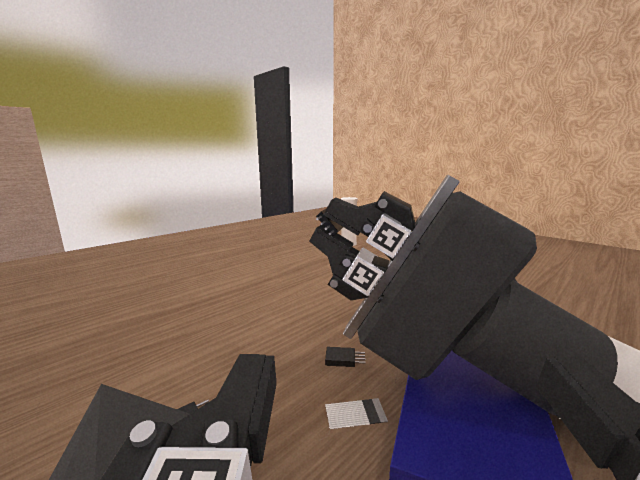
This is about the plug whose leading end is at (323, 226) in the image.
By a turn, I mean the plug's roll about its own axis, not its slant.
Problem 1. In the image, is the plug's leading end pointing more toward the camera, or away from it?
toward

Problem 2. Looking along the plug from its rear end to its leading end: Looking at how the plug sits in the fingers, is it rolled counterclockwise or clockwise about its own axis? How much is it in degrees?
19° counterclockwise
